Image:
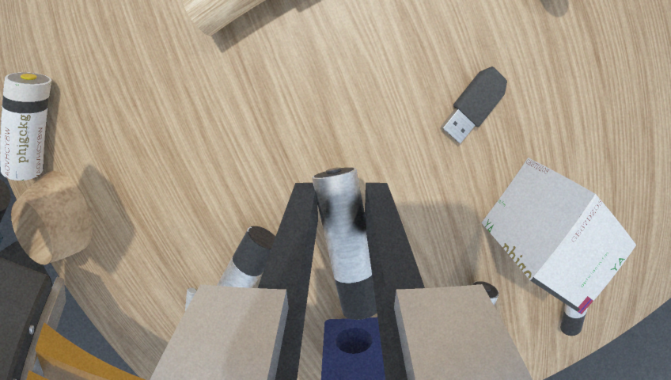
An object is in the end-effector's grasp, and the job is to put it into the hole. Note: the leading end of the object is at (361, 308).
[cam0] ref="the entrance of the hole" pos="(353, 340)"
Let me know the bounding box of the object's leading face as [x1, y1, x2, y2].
[342, 298, 381, 320]
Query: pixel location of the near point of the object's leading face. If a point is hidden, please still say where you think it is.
(361, 320)
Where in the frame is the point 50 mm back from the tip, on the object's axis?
(341, 207)
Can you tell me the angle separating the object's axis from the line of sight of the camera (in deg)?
56.9 deg
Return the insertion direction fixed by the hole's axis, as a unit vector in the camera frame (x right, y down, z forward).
[0.04, 0.94, 0.34]
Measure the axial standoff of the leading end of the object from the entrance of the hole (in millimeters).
24 mm
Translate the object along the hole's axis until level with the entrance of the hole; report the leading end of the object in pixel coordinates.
(362, 344)
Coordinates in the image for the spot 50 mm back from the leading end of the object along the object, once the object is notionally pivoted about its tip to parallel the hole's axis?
(359, 210)
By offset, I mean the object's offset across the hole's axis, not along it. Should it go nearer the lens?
No
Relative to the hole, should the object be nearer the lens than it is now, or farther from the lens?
Farther
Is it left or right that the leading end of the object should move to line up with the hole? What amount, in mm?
left, 4 mm
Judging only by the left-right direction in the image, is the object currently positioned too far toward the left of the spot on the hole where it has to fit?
No
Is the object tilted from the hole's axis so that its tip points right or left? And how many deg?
right, 8.7 deg
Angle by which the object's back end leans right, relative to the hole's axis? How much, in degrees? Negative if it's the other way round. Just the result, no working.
-8.7
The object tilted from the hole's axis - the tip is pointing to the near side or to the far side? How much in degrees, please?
near side, 7.2 deg
